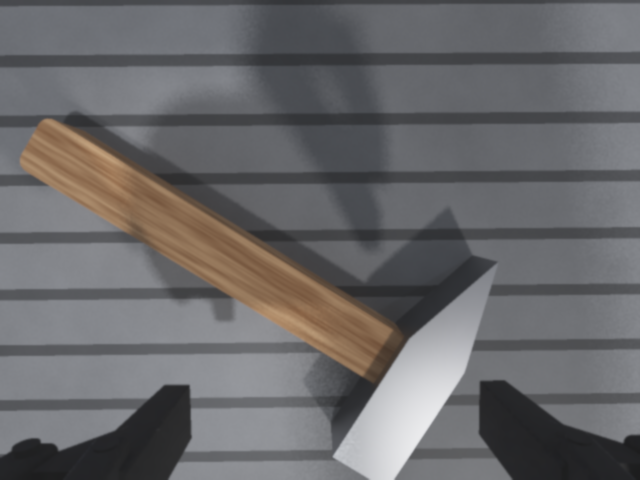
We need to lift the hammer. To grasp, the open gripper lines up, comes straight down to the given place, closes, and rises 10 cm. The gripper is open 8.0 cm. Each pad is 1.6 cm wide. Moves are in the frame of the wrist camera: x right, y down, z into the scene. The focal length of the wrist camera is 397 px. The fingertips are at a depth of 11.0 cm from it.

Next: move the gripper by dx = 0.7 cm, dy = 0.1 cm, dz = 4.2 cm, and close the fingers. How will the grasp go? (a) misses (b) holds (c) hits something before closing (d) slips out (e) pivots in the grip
c

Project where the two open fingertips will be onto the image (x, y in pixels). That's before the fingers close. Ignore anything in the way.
(244, 367) and (453, 364)

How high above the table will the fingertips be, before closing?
1.4 cm

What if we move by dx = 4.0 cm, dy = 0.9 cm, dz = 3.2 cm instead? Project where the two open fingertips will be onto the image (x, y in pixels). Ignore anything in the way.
(332, 399) and (554, 396)

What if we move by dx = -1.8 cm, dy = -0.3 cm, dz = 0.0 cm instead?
(127, 400) and (415, 396)

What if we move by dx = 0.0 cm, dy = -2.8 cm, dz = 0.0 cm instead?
(190, 309) and (479, 305)
